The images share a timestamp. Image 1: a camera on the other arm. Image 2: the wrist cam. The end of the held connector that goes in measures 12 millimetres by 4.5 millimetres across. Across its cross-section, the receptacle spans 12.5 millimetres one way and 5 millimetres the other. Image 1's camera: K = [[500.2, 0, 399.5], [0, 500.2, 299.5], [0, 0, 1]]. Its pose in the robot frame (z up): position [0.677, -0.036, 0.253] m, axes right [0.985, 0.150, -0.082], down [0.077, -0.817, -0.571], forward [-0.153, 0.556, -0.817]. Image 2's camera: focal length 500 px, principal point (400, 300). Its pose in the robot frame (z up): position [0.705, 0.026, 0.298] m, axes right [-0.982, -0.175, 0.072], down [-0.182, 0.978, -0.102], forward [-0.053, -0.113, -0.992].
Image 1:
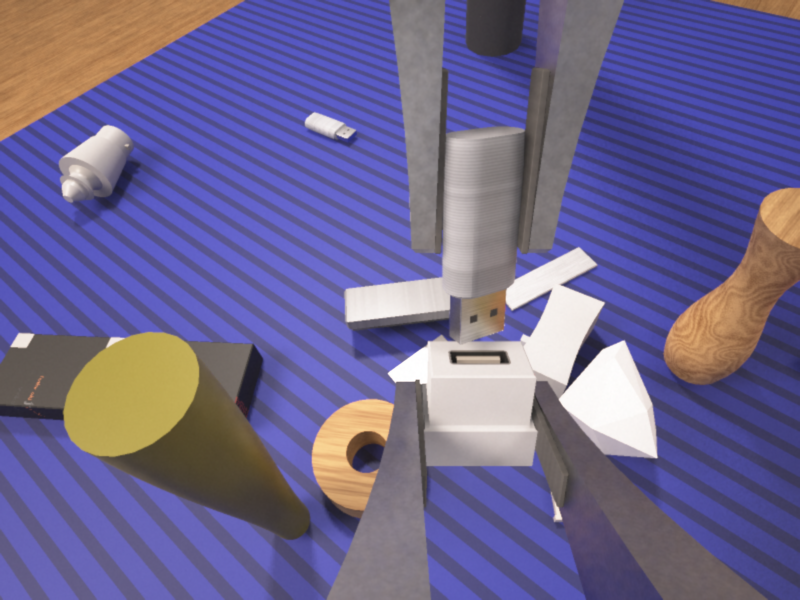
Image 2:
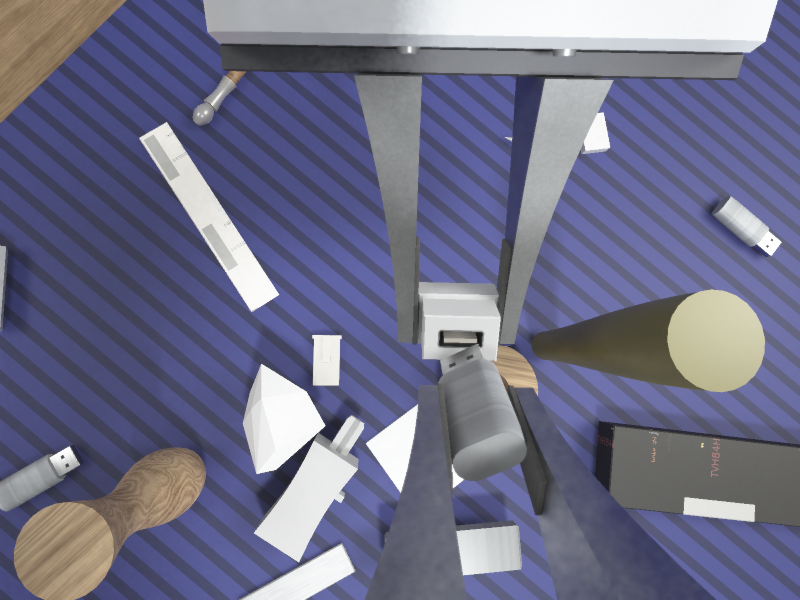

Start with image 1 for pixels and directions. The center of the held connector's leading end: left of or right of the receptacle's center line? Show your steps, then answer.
Tip at (476, 333), receptacle at (479, 357)
Gap along the axis ≈ 3.7 mm
Pushed straight in, it lands at (475, 347)
Its miss has a component of 4.1 px left
Scale that way ≈ 4.51 px/mm
Offset = 4.1 / 4.51 = 0.9 mm
So: left
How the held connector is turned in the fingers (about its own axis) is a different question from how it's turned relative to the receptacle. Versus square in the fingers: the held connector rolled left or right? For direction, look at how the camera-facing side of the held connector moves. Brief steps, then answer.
Across its tip, its midline runs from (454, 340) to (498, 326)
Square in the fingers, that would run from (450, 334) to (503, 332)
So it's rolled about 28° right
So: right
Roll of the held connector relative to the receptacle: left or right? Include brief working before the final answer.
Across its tip, its midline runs from (454, 340) to (498, 326)
Matched to the receptacle, that would run from (450, 334) to (503, 332)
So it's rolled about 28° right
So: right
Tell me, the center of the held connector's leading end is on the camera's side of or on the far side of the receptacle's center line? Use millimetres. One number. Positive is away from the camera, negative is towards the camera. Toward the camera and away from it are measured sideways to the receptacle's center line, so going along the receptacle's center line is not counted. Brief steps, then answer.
Image 1: tip at (476, 333), receptacle at (479, 357)
Image 2: tip at (461, 357), receptacle at (460, 339)
Let g be the gap along the axis, d the offset away from image 1's camera, and s the offset to the right in image 1
s ≈ -0.9 mm
In image 1 it looks 5.3 mm out along the axis: 0.84 g + 0.54 d = 5.3
In image 2 it looks 5.3 mm out along the axis: 0.46 g + 0.81 d - 0.36 s = 5.3
Solving: g = 3.7 mm, d = 4.0 mm
So: +4.0
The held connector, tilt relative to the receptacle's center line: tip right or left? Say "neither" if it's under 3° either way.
neither
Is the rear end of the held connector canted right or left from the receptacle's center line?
left
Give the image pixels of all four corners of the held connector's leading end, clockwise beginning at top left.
(448, 336), (492, 322), (504, 330), (460, 345)
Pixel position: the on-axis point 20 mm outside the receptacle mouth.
(486, 274)
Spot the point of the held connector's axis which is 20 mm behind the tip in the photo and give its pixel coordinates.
(480, 250)
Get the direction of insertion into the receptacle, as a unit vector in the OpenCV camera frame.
[0.00, 0.89, 0.45]
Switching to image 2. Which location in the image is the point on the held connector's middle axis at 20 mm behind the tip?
(472, 395)
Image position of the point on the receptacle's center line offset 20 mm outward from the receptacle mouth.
(468, 374)
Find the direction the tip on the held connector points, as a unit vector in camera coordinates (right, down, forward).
[-0.02, -0.36, 0.93]
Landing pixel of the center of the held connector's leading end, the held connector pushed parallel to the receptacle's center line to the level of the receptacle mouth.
(460, 351)
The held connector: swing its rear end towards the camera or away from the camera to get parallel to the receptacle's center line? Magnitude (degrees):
0°
